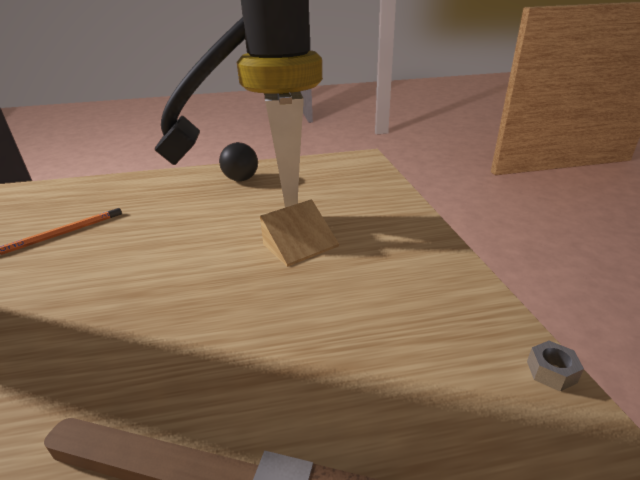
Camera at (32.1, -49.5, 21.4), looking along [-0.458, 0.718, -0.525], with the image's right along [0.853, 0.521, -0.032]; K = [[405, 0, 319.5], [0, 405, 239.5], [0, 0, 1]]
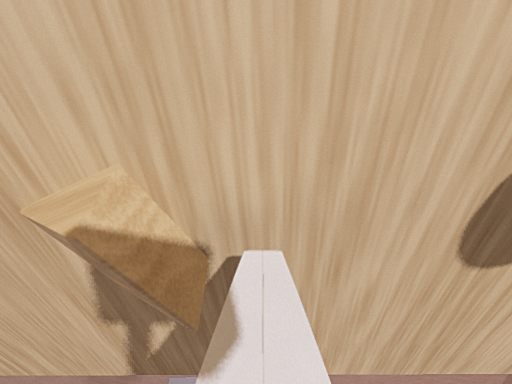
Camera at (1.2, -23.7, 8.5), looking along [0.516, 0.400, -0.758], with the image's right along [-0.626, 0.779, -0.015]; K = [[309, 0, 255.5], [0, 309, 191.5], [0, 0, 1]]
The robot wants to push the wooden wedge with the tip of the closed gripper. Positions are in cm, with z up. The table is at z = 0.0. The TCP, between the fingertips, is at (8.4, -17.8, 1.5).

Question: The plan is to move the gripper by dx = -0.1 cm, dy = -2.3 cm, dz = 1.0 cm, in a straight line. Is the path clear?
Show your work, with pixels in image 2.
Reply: Path of the gripper's tip: (262, 259) to (209, 254)
Height above the table: 1.5 cm to 2.5 cm
Nothing is in the way.
Answer: Yes.
